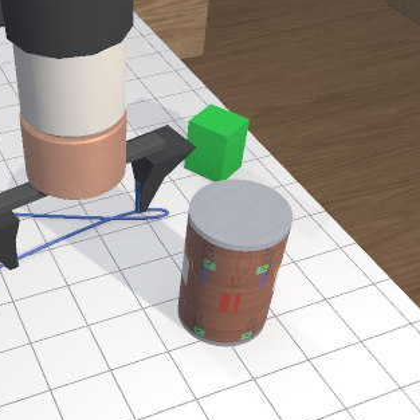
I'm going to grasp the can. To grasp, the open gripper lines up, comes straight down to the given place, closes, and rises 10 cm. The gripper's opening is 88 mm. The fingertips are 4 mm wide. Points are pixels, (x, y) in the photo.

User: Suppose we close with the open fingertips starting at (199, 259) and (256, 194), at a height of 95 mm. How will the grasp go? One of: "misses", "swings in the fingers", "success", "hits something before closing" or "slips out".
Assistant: success
